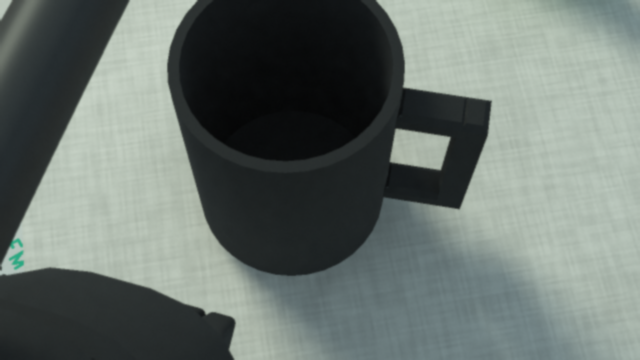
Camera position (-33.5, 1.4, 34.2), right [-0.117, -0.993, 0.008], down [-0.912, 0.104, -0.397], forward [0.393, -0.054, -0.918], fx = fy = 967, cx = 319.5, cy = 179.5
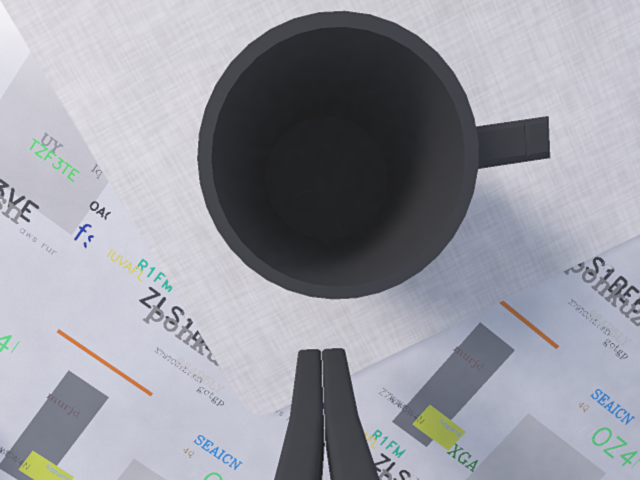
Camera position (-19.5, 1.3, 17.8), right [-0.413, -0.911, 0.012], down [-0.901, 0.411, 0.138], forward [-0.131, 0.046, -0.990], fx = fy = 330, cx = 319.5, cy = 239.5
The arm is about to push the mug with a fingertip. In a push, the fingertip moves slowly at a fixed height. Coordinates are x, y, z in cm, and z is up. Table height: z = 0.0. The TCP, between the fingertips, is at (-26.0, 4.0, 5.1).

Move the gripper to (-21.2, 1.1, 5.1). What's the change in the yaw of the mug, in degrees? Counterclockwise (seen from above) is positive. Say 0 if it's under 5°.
0

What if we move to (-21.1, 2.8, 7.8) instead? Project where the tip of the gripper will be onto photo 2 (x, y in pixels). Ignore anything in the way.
(295, 260)

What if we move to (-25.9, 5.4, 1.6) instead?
(296, 339)

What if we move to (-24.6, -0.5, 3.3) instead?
(398, 279)
